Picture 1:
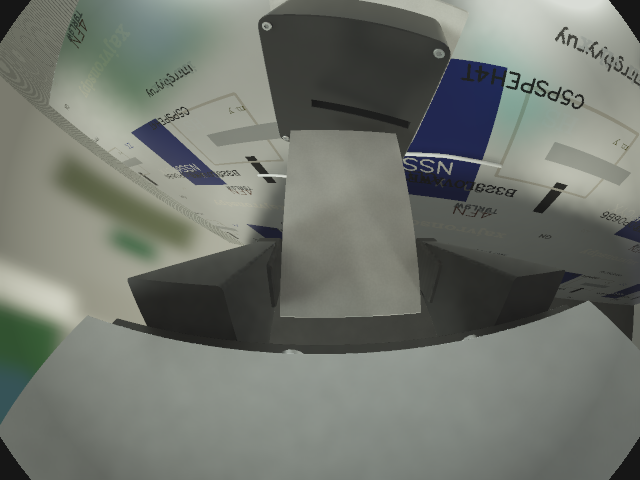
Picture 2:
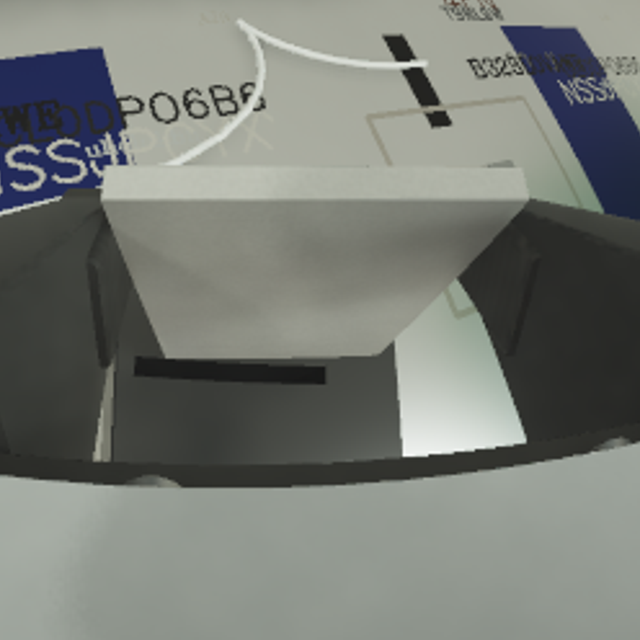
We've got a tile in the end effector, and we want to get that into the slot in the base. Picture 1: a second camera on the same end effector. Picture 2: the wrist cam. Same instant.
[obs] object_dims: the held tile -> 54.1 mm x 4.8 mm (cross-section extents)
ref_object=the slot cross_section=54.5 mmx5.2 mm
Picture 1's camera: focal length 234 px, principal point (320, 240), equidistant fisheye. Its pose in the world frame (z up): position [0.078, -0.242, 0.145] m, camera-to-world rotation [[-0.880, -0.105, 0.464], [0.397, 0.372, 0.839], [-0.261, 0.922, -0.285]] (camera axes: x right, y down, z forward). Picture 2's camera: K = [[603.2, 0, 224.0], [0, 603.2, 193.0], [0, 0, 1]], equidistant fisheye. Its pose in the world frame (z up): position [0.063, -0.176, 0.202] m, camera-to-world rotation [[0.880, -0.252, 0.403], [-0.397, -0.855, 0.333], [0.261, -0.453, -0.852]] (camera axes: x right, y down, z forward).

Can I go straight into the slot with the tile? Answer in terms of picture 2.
Not yet. Tilt the tile's rear end 15° right, pivoting on its leading end. Shift the tile 5.7 mm left and 3.1 mm down in the image. Then push it straight in.
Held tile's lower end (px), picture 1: (344, 133)
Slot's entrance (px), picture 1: (360, 112)
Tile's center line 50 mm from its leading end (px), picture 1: (349, 223)
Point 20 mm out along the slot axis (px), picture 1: (354, 137)
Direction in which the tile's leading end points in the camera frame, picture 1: [0.00, -0.95, 0.30]
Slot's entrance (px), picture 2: (234, 371)
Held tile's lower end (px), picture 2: (272, 349)
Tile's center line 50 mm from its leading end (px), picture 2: (294, 284)
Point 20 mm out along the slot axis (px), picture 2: (257, 356)
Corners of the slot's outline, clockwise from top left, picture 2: (135, 356), (325, 366), (326, 383), (134, 375)
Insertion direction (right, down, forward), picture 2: [-0.26, 0.45, 0.85]
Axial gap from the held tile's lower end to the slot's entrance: 15.6 mm
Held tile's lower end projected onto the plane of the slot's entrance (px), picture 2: (254, 361)
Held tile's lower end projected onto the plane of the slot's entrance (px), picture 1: (349, 114)
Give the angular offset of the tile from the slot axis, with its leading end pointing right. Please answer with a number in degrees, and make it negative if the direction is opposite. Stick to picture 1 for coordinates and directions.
-15
